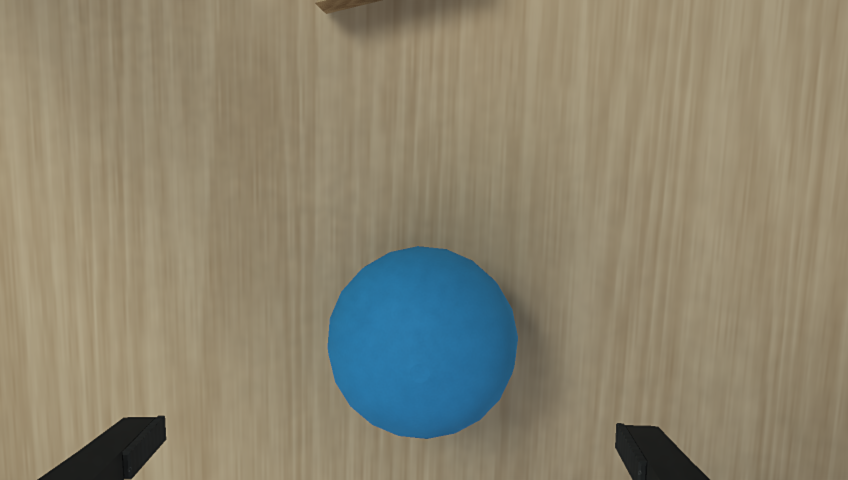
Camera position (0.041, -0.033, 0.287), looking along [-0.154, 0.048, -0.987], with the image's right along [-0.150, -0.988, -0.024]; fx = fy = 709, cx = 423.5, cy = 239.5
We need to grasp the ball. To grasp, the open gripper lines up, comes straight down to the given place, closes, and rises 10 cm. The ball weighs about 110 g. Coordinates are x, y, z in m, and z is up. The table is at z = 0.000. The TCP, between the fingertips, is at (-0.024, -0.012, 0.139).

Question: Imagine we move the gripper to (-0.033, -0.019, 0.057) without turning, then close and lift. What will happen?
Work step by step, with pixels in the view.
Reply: Open fingertips: (282, 348) and (578, 353)
Their height above the table: 0.057 m
Way in: clear.
The fingers overlap it by 0.013 m from their tips.
They meet a corner or a slope.
That's too steep for friction to hold.
Answer: It slips out of the fingers as they lift.

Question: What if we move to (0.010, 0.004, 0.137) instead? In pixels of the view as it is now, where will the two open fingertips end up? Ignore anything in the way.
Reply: (66, 289) and (520, 295)

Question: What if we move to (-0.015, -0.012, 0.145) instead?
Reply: (147, 403) and (618, 411)
